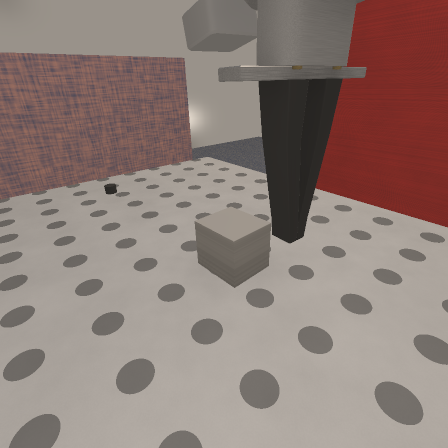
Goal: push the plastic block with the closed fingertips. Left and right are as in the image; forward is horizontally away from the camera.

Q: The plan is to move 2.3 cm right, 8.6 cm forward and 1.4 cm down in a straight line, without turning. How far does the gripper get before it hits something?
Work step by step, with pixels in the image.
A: Path of the gripper's tip: (287, 235) to (291, 205)
Height above the table: 6.9 cm to 5.5 cm
Nothing is in the way.
Answer: All the way
